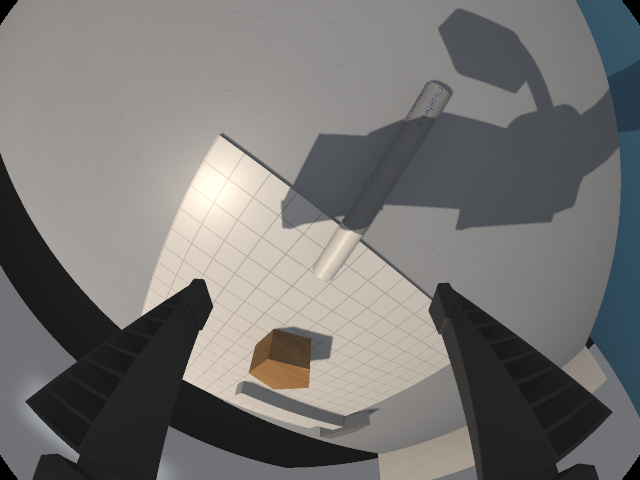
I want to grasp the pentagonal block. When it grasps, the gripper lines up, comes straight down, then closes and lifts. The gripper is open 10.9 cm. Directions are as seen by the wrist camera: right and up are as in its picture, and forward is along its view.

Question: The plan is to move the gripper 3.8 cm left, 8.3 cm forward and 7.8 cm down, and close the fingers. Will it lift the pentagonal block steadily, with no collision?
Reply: Yes
